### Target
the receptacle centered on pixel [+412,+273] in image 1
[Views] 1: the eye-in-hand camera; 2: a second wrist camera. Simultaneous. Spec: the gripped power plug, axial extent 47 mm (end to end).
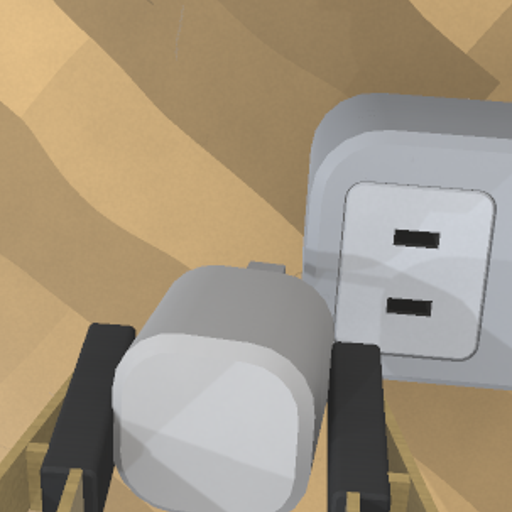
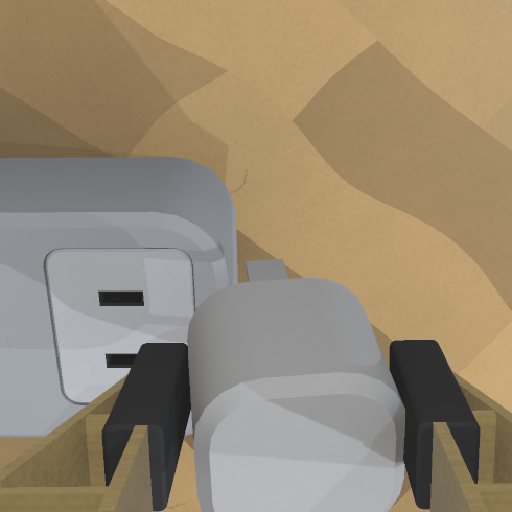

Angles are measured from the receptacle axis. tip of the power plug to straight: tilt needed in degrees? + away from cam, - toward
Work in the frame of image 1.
-2°

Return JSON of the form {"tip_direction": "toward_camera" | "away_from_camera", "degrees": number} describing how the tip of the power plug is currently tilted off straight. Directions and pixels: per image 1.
{"tip_direction": "away_from_camera", "degrees": 2}

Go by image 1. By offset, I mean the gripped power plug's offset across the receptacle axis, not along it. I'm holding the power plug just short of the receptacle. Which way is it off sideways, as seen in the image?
Left.

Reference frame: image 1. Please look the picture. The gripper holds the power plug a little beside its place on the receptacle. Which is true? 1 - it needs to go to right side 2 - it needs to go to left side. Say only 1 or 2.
1

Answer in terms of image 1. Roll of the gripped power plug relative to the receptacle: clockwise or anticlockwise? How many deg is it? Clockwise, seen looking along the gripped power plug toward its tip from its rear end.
anticlockwise, 1°

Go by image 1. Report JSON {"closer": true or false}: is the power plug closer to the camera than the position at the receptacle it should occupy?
{"closer": false}

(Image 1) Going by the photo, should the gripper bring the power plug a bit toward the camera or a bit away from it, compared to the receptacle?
A bit toward the camera, 3.5 mm.

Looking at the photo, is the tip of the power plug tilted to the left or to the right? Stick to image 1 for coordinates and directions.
To the right.

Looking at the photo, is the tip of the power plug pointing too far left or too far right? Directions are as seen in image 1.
It's pointing too far right.
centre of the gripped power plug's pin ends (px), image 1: (265, 300)
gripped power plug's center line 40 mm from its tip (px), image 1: (218, 412)
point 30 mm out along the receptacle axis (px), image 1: (432, 355)
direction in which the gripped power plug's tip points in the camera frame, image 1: [0.19, -0.22, 0.96]
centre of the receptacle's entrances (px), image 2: (124, 330)
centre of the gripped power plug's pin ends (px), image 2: (264, 296)
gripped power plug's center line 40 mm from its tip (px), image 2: (296, 438)
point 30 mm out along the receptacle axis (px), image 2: (93, 431)
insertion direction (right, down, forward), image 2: [0.02, -0.46, 0.89]
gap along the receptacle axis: 0.6 mm
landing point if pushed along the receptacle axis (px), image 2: (264, 294)
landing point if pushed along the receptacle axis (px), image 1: (266, 298)
